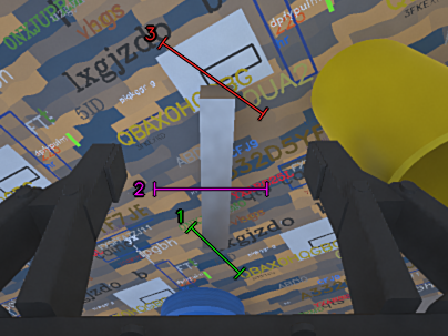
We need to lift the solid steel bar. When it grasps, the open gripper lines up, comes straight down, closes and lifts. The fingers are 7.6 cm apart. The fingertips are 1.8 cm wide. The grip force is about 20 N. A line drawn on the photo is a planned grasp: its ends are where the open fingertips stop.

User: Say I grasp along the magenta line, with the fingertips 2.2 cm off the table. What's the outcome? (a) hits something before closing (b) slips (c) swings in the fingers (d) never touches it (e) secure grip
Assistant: d
